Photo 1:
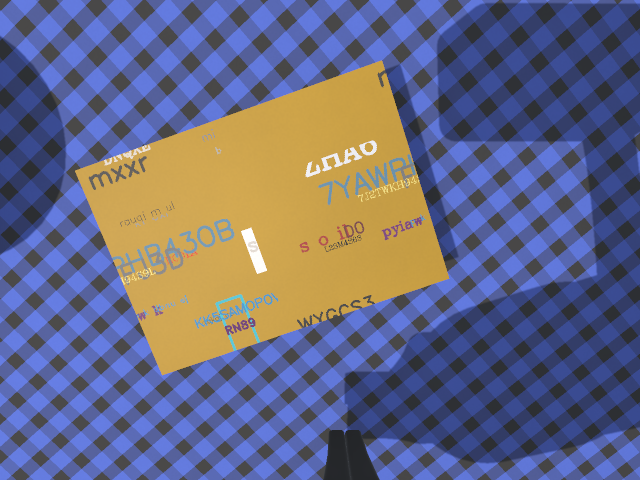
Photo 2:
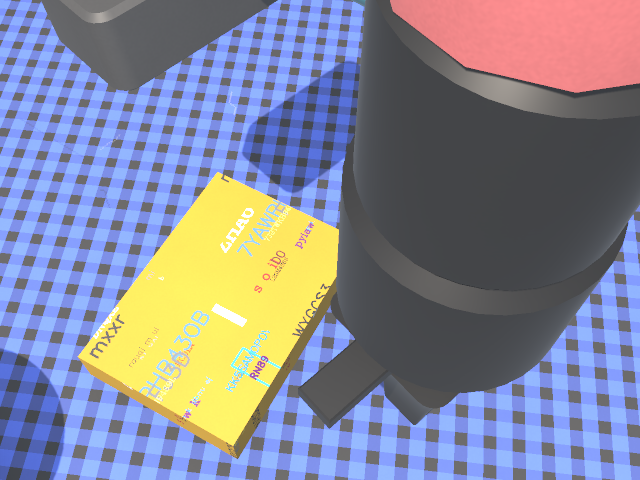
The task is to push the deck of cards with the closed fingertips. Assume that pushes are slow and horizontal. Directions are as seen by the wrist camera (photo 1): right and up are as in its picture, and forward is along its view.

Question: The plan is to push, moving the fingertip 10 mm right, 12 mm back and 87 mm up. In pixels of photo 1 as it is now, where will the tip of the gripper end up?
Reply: (376, 197)

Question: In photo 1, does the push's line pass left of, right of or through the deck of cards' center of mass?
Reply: Right of it

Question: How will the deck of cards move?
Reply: It slides, and turns counterclockwise by about 35° (seen from above).

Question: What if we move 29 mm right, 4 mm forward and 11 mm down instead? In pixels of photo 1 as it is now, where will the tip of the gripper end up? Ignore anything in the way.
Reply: (423, 475)
